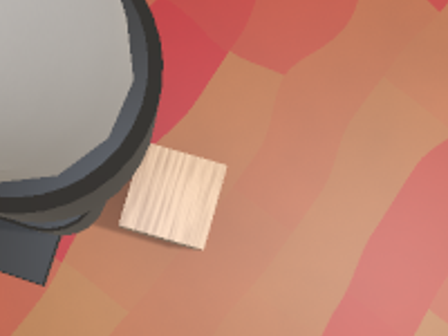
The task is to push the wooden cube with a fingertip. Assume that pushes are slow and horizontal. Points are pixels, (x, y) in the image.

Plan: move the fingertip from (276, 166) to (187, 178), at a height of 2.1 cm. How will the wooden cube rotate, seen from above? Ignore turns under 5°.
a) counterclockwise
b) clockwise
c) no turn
a
